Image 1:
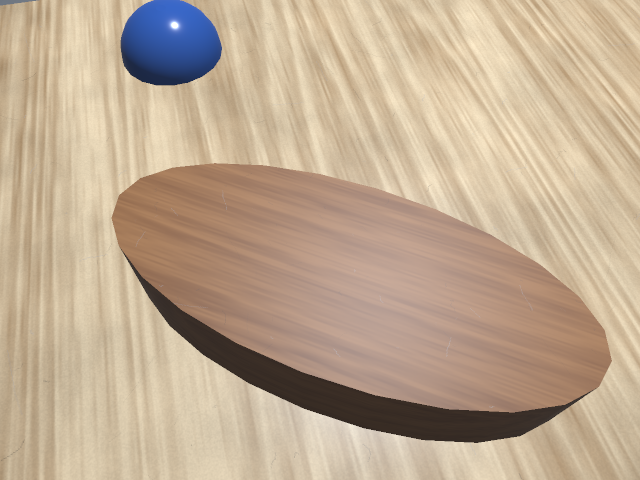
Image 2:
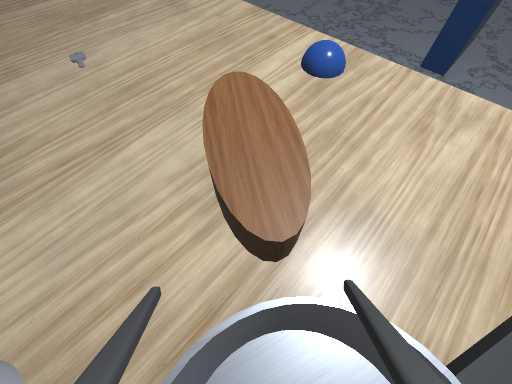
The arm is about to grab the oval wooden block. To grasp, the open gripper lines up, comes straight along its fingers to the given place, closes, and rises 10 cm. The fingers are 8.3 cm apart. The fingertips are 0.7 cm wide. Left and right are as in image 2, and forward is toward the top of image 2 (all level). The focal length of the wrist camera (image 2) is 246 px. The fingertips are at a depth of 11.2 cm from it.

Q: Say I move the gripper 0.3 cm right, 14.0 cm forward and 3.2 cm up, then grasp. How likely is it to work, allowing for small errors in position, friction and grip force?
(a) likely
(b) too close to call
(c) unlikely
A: c

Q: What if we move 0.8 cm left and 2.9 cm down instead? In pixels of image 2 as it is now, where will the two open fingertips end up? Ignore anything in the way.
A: (162, 301) and (313, 295)

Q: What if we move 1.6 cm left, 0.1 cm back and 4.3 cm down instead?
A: (156, 306) and (295, 301)

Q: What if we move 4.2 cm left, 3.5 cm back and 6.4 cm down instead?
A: (112, 374) and (252, 368)

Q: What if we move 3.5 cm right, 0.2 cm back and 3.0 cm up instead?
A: (233, 281) and (469, 273)
